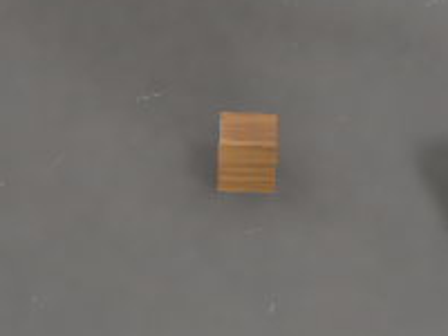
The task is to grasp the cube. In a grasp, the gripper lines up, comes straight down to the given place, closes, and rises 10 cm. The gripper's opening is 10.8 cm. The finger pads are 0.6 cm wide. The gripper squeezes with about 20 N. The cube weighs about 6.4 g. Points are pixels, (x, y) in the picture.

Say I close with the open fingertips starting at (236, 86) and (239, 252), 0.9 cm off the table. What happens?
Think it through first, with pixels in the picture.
Way in: clear.
The fingers overlap it by 1.3 cm from their tips.
Width at the pads: 2.2 cm
Once gripped, the pads press on it head-on.
Weight: about 6.4 g
Center of mass: (247, 152), 0.4 cm horizontally from the middle of where it's gripped
The pads can hold that.
Answer: It's held firmly, and lifts cleanly.
